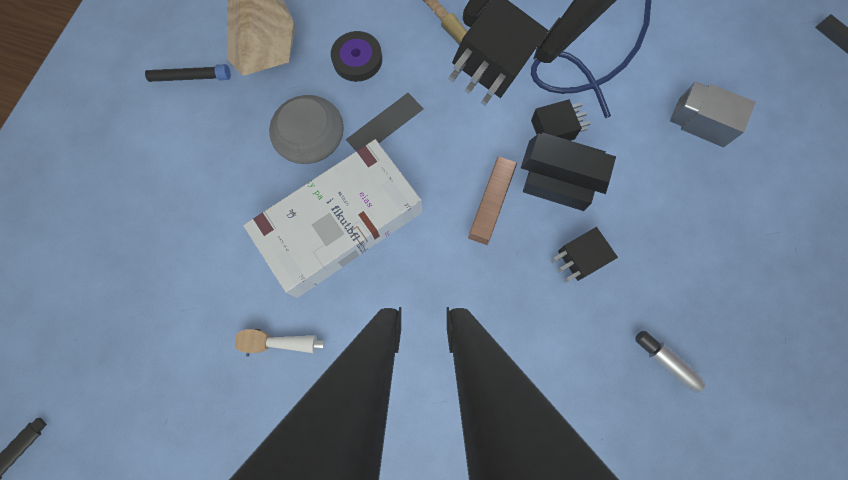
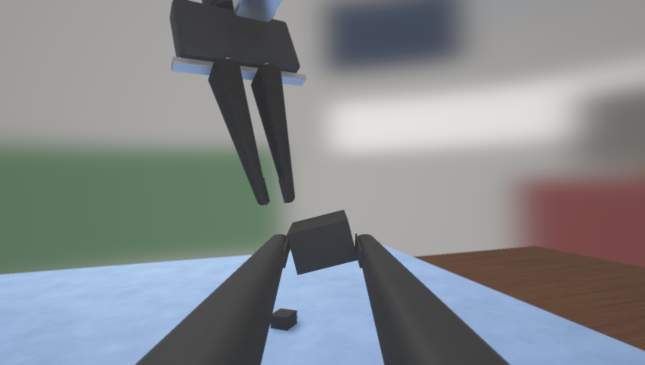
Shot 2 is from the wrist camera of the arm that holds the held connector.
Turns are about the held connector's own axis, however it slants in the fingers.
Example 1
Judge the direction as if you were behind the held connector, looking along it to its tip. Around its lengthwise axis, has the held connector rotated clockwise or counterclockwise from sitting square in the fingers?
Counterclockwise
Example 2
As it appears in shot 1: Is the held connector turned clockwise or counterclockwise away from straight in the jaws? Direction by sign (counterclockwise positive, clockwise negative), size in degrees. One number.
-14
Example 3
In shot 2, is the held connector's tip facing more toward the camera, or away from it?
Away
